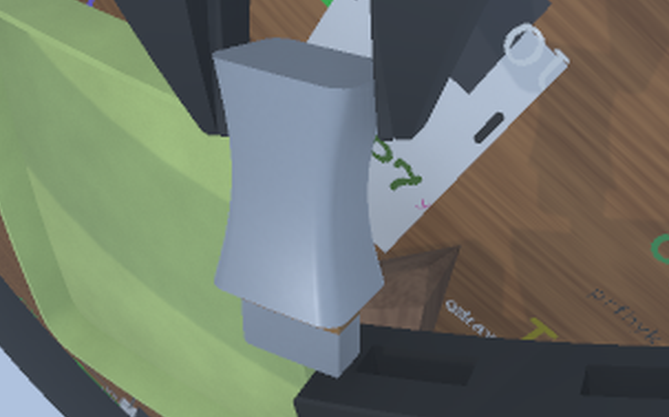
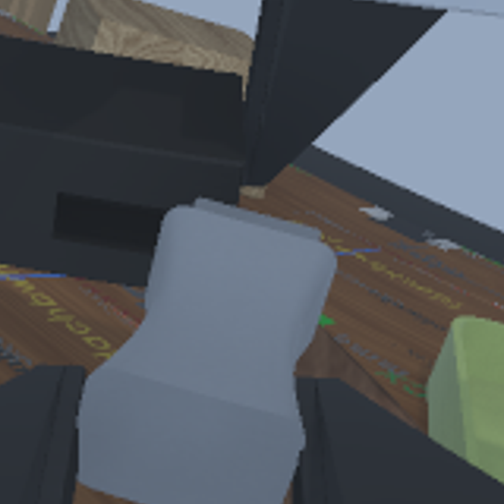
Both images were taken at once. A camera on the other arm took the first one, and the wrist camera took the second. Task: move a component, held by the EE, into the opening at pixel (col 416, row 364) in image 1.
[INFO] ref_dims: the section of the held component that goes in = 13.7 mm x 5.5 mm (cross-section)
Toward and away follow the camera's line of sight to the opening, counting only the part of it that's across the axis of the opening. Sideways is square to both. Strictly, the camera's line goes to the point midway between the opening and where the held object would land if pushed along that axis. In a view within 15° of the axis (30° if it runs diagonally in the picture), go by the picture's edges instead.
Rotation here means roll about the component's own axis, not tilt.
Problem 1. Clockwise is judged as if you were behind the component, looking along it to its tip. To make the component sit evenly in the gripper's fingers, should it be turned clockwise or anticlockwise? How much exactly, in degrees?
9 degrees anticlockwise
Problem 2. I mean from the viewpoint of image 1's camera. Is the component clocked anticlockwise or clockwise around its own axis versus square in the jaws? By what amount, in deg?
9 degrees clockwise
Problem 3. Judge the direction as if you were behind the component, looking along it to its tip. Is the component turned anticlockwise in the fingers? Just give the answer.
no
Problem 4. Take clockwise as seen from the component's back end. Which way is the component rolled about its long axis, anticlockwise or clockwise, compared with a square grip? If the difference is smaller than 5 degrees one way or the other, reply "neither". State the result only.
clockwise
